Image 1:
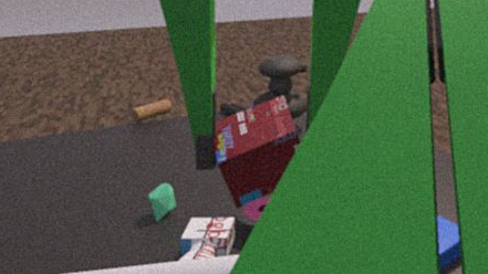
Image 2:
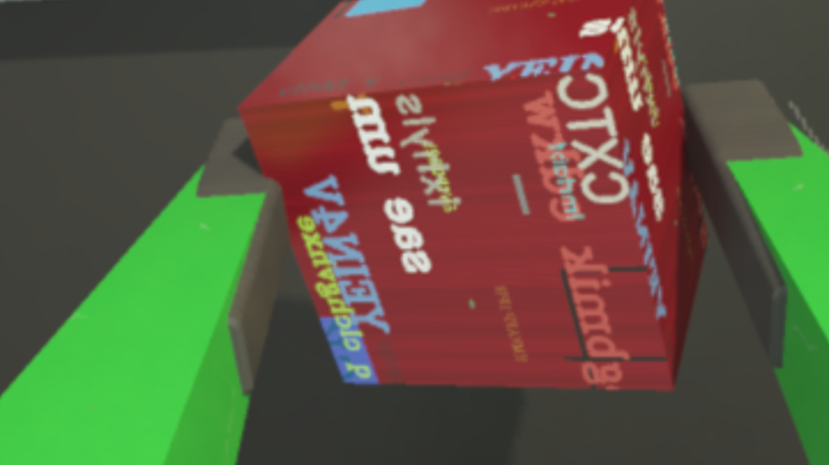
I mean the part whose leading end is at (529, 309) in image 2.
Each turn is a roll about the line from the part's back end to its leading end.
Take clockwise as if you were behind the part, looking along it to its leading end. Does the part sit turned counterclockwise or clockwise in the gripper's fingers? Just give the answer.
Clockwise
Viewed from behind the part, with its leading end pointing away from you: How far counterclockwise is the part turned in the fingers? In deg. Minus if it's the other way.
-19
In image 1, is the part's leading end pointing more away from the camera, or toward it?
Toward
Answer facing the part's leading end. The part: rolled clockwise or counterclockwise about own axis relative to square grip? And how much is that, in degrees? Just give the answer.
19° counterclockwise
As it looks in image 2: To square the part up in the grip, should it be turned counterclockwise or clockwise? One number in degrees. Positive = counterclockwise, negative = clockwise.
19
